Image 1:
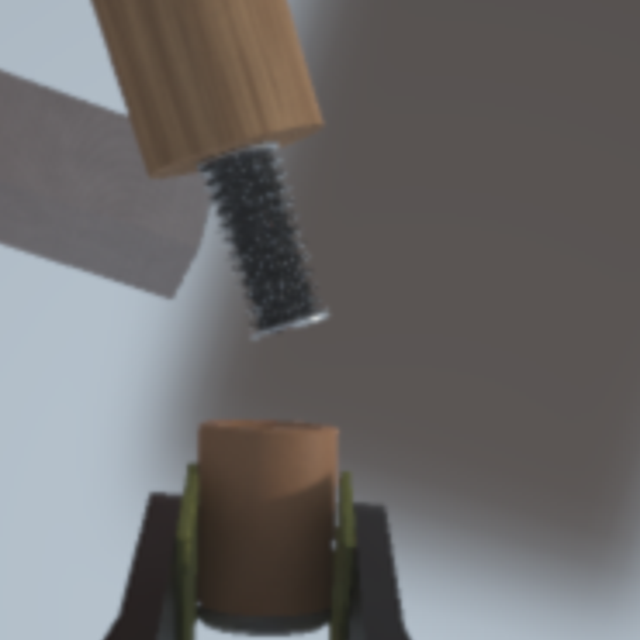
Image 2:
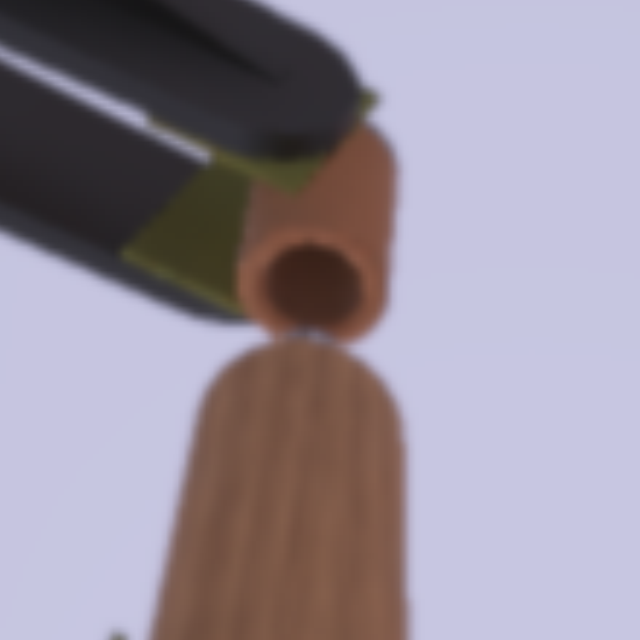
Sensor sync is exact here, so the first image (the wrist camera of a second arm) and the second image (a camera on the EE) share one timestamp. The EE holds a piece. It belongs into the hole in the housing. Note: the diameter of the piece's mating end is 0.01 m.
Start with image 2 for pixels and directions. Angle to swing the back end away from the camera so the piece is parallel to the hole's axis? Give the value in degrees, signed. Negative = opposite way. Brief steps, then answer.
If it were straight, the piece would be seen about 38° from end-on
It's seen about 19° from end-on
Its back end leans 38 - 19 = 19° toward the camera, so its tip points away from the camera
Answer: 19

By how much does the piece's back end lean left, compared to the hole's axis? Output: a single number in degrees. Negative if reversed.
0

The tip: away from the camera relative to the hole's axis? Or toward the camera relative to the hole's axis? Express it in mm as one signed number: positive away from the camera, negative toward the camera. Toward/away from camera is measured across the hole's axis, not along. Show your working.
Image 2: tip at (306, 373), hole at (313, 290)
Image 1: tip at (290, 328), hole at (268, 424)
Let g be the gap along the axis, d the offset away from image 2's camera, and s the offset to the right in image 2
s ≈ 0.3 mm
In image 2 it looks 8.5 mm out along the axis: 0.58 g + 0.81 d = 8.5
In image 1 it looks 11.3 mm out along the axis: 1.0 g + 0.01 d + 0.07 s = 11.3
Solving: g = 11.3 mm, d = 2.4 mm
Answer: 2.4
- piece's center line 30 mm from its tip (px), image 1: (209, 65)
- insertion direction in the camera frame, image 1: [-0.04, 0.98, 0.19]
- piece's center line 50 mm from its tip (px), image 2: (288, 561)
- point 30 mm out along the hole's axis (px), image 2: (291, 471)
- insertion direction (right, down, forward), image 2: [0.01, -0.76, 0.65]
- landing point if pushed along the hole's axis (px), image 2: (314, 309)
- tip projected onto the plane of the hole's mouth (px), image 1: (288, 424)
